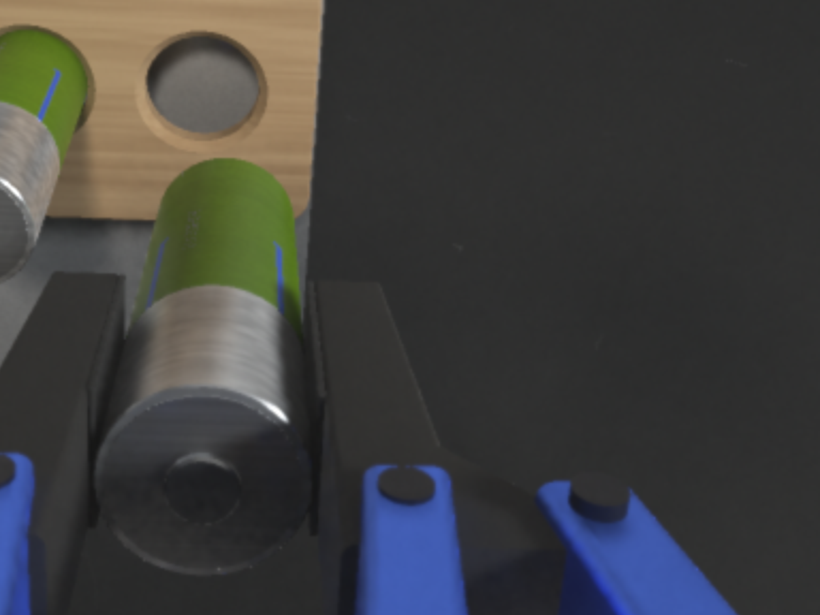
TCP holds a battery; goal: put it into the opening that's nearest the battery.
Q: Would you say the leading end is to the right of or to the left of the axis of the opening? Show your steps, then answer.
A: Leading end at (225, 221), opening at (201, 93)
Gap along the axis ≈ 44.1 mm
Pushed straight in, it lands at (233, 102)
Its miss has a component of 32.5 px to the right
Scale that way ≈ 5.33 px/mm
Offset = 32.5 / 5.33 = 6.1 mm
So: Right
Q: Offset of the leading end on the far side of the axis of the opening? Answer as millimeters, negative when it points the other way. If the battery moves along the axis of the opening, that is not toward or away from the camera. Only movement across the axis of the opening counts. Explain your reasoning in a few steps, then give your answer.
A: Leading end at (225, 221), opening at (201, 93)
Gap along the axis ≈ 44.1 mm
Pushed straight in, it lands at (233, 102)
Its miss has a component of 6.5 px further from the camera
Scale that way ≈ 4.85 px/mm
Offset = 6.5 / 4.85 = 1.3 mm
So: 1.3
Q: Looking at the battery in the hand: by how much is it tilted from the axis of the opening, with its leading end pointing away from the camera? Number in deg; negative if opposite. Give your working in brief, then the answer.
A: Leading end at (225, 221)
50 mm back along its center line: (212, 381)
If it were straight, that would be at (212, 444)
The difference has a component of 58.2 px nearer to the camera
At about 6.98 px/mm, that's 58.2 / 6.98 = 8.3 mm
Its back end leans asin(8.3 / 50) = 10° that way, so its leading end points further from the camera
So: 10
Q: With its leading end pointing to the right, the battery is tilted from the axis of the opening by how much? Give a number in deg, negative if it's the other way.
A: 1
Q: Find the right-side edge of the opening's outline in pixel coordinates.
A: (258, 98)
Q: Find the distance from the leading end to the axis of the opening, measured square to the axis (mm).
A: 6.2
